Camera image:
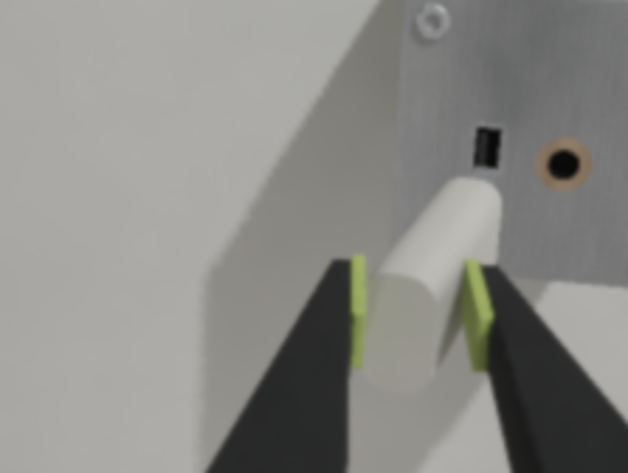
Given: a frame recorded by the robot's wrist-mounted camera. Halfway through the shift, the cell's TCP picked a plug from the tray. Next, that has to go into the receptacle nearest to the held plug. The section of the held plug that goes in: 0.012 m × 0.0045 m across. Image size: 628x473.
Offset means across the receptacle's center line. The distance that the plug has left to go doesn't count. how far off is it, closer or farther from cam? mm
closer, 2.9 mm
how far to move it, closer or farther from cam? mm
farther, 2.9 mm
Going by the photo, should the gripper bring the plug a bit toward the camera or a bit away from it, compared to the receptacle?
A bit away from the camera, 2.9 mm.
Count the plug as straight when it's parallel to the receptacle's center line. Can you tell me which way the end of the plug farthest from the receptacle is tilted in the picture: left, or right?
Left
